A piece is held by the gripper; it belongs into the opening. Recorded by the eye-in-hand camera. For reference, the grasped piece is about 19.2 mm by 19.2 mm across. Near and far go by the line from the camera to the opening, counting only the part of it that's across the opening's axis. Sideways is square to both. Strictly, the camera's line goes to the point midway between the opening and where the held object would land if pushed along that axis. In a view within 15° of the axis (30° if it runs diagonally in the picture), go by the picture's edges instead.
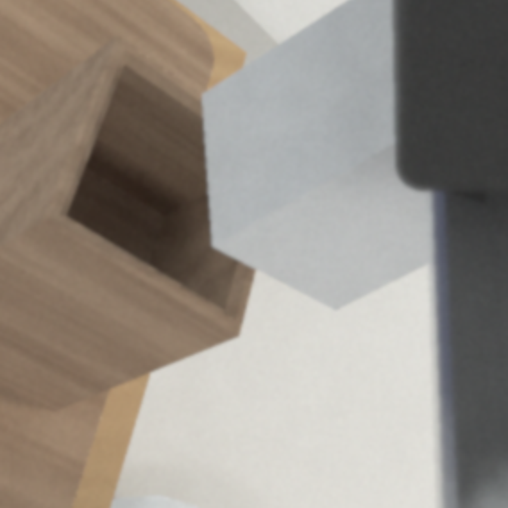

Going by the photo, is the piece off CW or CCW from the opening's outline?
It's off 12° CCW.
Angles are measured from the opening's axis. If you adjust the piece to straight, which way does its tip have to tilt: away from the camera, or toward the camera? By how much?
Away from the camera, 14 degrees
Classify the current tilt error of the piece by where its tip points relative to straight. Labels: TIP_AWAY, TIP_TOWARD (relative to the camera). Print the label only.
TIP_TOWARD
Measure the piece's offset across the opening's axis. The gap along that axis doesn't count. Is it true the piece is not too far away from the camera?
No
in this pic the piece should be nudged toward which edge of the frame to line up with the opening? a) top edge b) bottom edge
a
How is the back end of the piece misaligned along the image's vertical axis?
Tilted up
